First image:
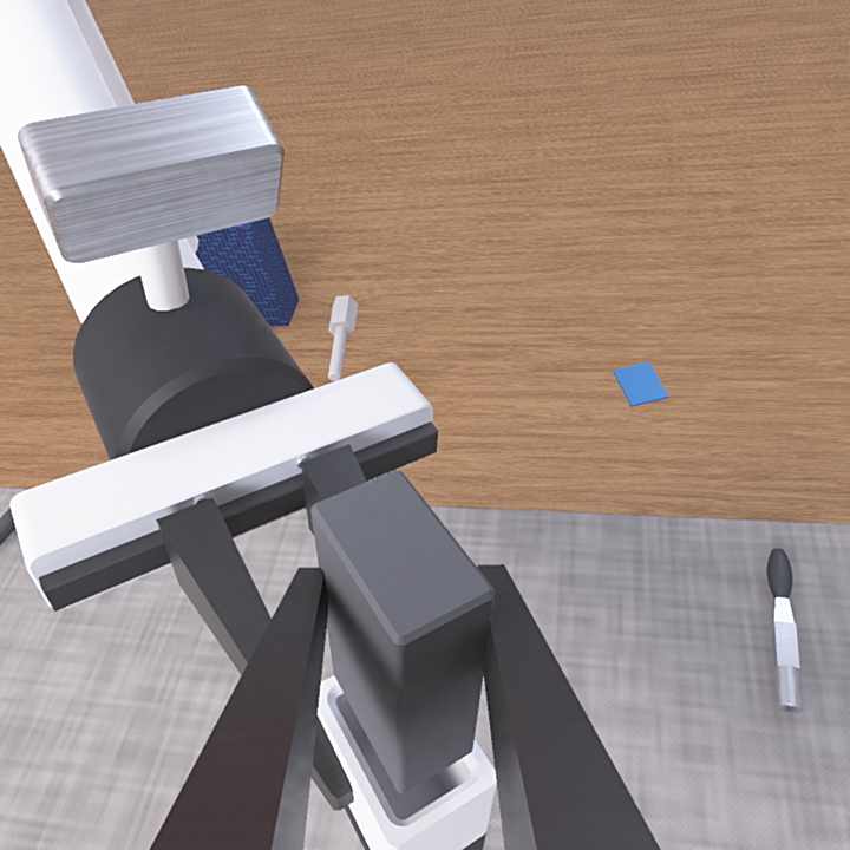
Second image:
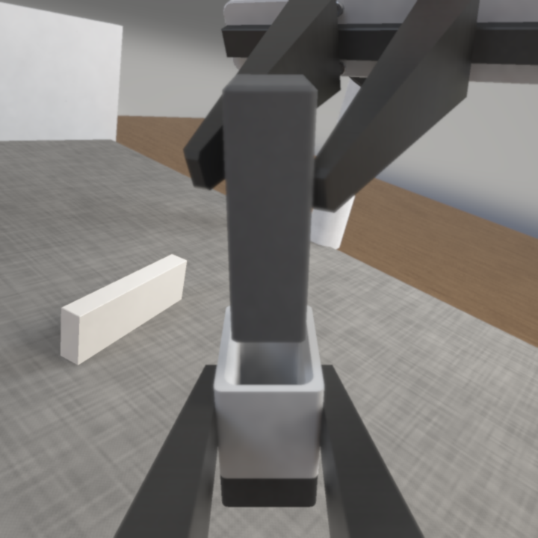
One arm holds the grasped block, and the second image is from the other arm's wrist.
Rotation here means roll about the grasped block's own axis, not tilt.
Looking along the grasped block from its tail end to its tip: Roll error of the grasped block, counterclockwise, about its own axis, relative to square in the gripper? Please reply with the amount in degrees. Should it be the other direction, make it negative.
29.4

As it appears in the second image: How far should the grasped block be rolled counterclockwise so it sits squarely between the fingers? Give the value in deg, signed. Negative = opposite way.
-29.4

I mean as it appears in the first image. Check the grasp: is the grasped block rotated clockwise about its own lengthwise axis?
no

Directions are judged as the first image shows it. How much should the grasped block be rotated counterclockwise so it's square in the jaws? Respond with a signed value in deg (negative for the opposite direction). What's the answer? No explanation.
-29.4
